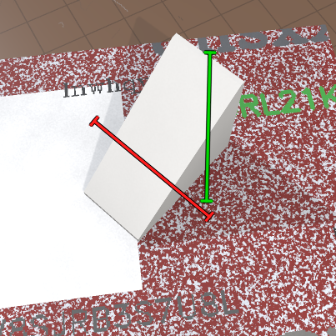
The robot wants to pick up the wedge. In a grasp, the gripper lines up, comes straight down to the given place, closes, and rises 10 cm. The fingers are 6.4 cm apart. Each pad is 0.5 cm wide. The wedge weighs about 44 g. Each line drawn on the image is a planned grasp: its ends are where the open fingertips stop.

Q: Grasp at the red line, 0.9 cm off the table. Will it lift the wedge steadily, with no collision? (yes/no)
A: yes
